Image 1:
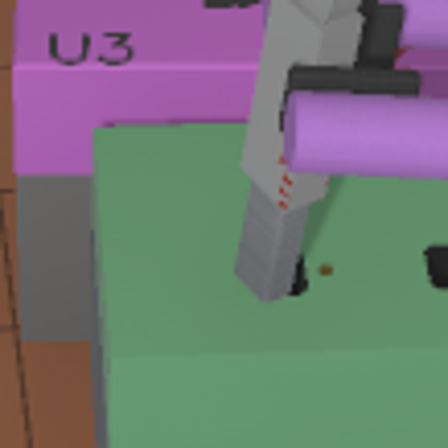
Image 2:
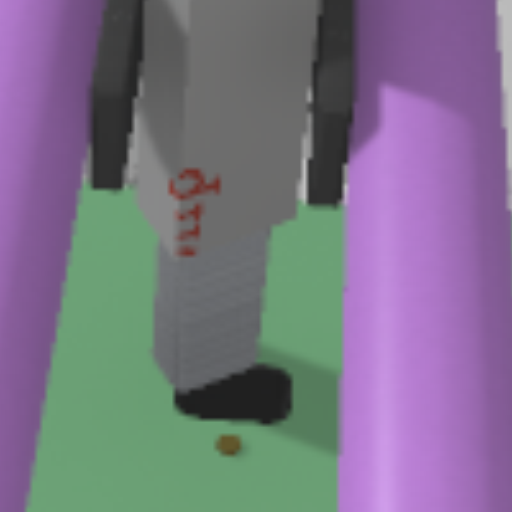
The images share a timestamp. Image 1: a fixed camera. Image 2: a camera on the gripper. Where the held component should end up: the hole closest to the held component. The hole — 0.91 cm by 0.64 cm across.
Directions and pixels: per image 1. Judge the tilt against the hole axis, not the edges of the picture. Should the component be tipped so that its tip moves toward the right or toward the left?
Its tip should move toward the right.
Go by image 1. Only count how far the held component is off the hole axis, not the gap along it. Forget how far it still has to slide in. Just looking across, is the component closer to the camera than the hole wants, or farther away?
closer
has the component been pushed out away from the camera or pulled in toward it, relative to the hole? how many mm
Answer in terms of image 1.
pulled in toward the camera, 3.0 mm
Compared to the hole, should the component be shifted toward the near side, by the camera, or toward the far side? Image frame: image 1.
Toward the far side, 3.0 mm.
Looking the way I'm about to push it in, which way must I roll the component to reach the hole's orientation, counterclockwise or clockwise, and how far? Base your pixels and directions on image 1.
Clockwise, 32°.
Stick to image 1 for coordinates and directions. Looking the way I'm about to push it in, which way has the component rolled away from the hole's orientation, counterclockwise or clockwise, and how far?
Counterclockwise, 32°.
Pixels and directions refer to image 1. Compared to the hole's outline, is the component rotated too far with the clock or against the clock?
against
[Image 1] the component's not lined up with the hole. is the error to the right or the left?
to the left
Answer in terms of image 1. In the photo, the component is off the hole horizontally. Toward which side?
The left side
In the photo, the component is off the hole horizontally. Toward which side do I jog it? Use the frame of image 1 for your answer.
The right side
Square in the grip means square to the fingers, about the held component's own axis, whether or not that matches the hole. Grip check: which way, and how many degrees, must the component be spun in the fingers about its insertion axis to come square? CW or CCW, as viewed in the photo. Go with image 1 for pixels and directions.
CW 32°
